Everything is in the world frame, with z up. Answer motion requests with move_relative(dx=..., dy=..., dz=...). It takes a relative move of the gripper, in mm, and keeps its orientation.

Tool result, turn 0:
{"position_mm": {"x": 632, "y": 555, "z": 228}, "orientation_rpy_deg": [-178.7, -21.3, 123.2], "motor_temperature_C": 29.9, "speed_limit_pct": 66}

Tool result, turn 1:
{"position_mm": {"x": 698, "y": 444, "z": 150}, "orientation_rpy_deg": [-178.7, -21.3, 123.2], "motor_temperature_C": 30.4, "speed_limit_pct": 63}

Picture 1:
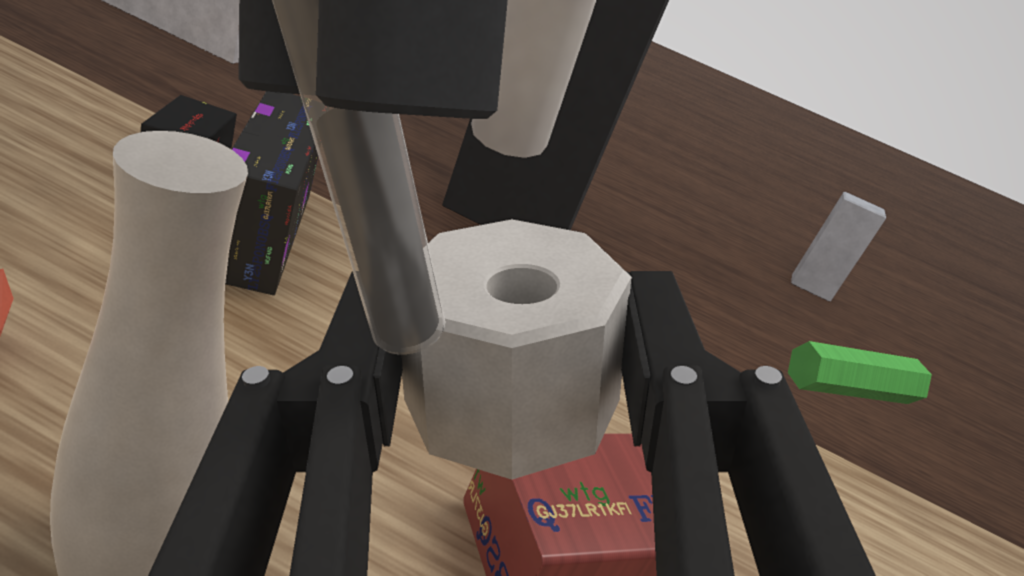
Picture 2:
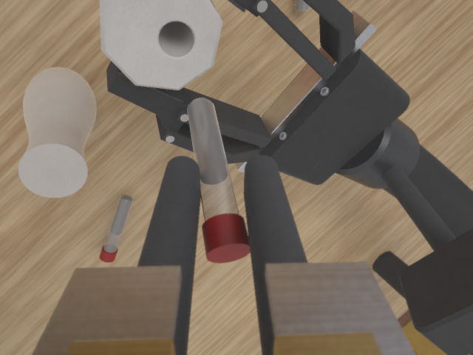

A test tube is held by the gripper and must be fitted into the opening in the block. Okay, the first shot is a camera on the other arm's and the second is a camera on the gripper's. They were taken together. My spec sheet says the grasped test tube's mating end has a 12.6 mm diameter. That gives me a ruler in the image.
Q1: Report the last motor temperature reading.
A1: 30.4 C
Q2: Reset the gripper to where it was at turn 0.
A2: move_relative(dx=-66, dy=111, dz=78)
